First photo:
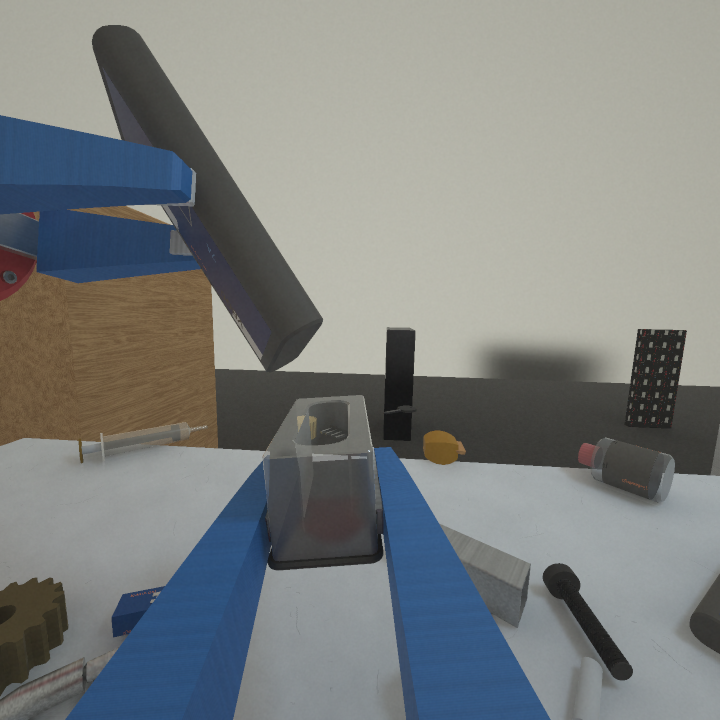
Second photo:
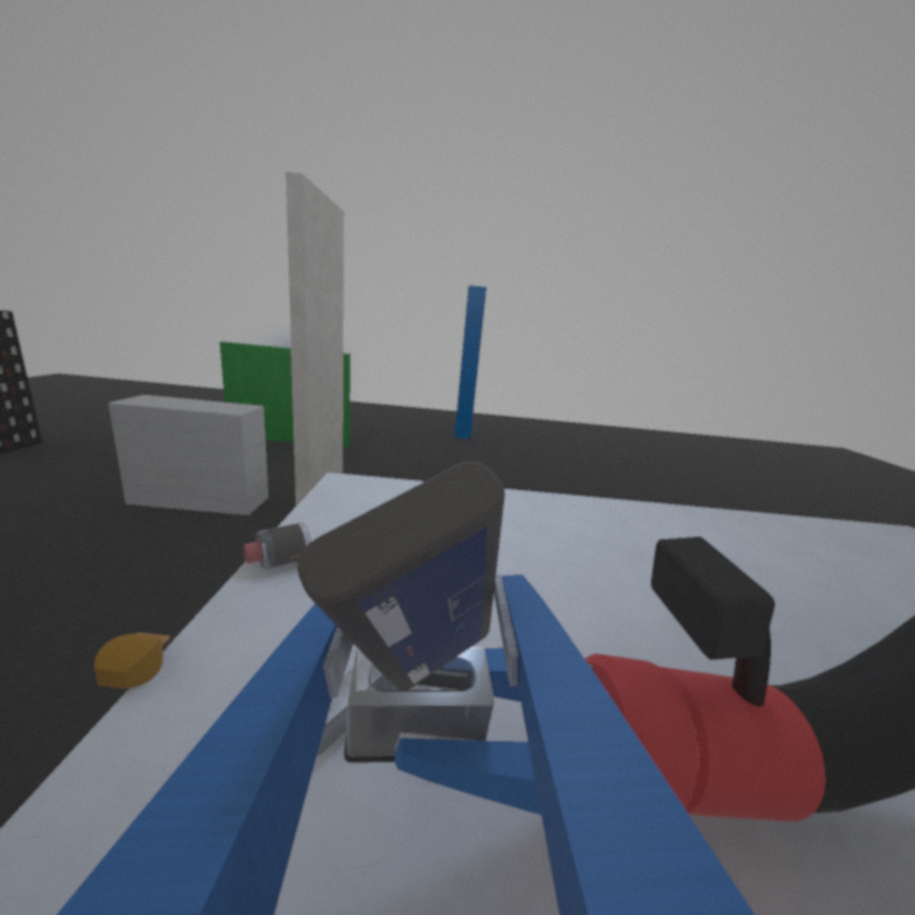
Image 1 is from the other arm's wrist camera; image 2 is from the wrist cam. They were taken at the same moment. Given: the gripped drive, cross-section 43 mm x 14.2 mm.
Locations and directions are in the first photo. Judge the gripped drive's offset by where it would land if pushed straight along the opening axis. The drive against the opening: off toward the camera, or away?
toward the camera

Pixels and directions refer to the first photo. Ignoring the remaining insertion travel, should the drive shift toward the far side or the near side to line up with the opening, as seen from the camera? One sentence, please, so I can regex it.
It should shift toward the far side.

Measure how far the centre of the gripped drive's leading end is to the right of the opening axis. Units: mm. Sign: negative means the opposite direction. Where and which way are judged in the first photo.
-9

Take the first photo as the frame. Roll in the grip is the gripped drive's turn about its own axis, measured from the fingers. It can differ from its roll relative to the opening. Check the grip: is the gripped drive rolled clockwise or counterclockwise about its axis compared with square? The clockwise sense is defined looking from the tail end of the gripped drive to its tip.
Counterclockwise

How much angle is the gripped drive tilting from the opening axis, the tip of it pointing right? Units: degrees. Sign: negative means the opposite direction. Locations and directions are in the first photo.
28

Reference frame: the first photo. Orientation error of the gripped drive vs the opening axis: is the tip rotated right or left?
Right

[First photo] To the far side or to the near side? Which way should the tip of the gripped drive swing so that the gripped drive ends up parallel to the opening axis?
Far side

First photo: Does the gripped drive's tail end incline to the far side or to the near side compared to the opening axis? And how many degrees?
15° to the far side

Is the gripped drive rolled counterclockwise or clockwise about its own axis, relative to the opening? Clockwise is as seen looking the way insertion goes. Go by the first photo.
Counterclockwise

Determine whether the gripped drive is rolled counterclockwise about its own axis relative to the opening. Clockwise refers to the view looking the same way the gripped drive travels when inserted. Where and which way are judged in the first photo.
Yes
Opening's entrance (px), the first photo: (325, 418)
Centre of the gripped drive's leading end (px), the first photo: (293, 350)
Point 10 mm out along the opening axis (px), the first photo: (323, 390)
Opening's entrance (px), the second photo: (422, 673)
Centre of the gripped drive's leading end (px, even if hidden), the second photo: (439, 646)
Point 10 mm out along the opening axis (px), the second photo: (424, 656)
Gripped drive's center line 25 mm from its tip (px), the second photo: (434, 628)
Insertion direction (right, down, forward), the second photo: [-0.11, 0.92, 0.38]
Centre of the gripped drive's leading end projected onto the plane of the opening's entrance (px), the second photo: (434, 691)
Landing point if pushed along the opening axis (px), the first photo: (299, 424)

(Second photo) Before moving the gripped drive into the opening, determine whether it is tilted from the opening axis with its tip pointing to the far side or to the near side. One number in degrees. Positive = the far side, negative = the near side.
31

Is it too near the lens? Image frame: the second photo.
Yes
